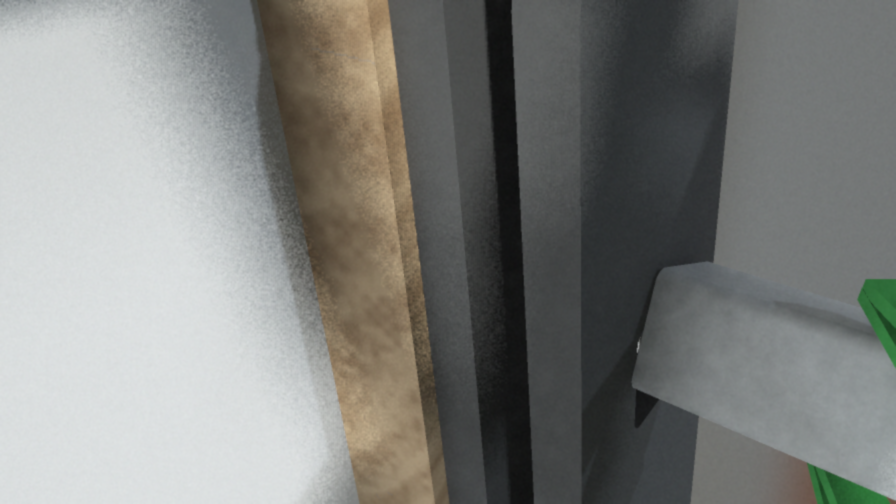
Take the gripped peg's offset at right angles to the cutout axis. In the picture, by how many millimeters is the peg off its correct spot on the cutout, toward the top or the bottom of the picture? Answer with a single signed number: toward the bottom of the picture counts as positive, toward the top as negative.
-4.1 mm

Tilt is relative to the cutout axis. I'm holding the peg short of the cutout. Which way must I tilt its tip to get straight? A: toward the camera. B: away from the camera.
A

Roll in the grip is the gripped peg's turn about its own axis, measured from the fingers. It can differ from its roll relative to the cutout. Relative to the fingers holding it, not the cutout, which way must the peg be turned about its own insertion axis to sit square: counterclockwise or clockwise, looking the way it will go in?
Counterclockwise

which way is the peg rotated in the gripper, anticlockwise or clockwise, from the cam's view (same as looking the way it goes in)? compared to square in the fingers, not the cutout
clockwise

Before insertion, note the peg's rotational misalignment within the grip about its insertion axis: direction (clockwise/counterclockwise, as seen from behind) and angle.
Clockwise, 24°

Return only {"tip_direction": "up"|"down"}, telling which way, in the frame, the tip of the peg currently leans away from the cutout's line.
{"tip_direction": "up"}

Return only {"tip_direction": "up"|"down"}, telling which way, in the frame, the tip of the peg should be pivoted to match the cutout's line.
{"tip_direction": "down"}

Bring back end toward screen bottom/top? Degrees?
Toward screen top, 3°

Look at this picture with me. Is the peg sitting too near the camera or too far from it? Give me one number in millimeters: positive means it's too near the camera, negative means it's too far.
+3.2 mm

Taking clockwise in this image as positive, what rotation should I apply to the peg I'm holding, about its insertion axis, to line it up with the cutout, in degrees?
-24°
